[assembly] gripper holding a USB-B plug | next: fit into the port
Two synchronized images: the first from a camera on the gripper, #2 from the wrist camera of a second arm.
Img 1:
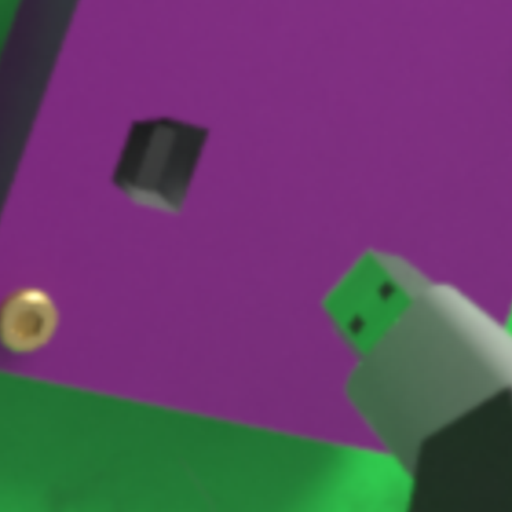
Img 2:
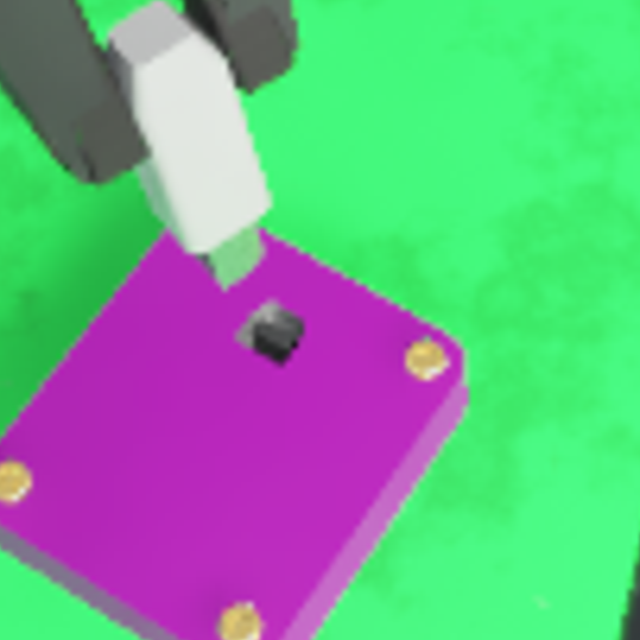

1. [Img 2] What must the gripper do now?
Tilt the USB-B plug's back end 4° right and 4° toward the camera, pivoting on its tip. Roll it 20° counterclockwise, as seen from its back end. Move the USB-B plug 3.6 mm right and 4.7 mm away from the camera. Then slide it straight in.
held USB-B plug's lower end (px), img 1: (372, 298)
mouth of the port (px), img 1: (158, 161)
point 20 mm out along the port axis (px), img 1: (238, 232)
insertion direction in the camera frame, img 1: [-0.38, -0.22, 0.90]
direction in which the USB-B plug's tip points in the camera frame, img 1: [-0.34, -0.32, 0.89]
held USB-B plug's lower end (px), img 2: (229, 254)
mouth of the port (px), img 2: (273, 331)
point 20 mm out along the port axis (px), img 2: (260, 267)
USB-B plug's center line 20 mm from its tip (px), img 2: (199, 171)
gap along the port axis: 34.4 mm
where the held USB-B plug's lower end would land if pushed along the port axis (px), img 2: (254, 366)
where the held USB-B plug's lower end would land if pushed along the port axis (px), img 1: (215, 167)
